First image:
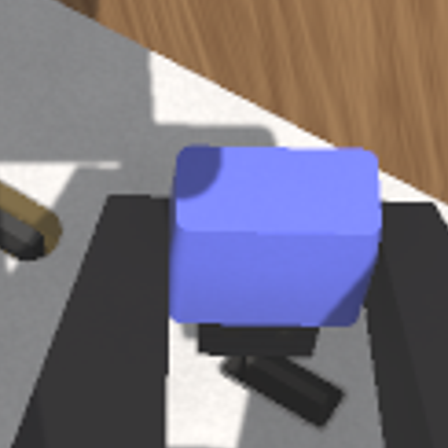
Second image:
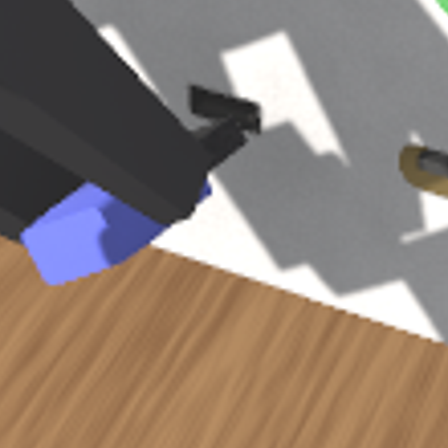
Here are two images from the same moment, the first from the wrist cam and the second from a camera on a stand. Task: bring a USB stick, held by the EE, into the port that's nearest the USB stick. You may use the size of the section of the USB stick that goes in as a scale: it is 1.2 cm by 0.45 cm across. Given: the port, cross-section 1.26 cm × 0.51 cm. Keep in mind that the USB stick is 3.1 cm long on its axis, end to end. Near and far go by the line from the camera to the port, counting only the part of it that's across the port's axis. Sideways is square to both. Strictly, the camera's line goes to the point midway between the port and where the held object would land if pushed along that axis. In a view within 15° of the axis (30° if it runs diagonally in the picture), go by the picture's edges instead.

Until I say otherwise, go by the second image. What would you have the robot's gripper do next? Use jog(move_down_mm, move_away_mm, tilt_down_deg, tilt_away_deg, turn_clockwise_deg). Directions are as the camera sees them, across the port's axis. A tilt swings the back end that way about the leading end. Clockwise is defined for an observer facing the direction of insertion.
jog(-2.3, 2.9, 2, -1, 32)
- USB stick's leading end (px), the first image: (254, 337)
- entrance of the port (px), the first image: (283, 381)
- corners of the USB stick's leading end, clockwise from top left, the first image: (196, 315), (311, 318), (313, 358), (195, 355)
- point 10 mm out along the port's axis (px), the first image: (288, 341)
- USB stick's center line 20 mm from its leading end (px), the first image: (268, 247)
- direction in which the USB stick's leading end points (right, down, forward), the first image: [-0.01, 0.50, 0.87]
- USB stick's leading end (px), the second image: (215, 137)
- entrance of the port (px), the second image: (224, 109)
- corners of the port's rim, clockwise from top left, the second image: (188, 83), (259, 104), (261, 134), (190, 113)
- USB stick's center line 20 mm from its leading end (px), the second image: (124, 207)
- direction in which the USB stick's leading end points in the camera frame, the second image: [0.51, -0.32, 0.80]
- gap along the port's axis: 7.4 mm
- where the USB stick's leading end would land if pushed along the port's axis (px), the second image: (245, 113)
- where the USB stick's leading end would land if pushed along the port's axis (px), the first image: (251, 366)
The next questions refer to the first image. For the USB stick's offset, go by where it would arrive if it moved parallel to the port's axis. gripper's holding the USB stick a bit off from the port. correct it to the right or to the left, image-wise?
to the right
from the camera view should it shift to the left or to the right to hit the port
to the right
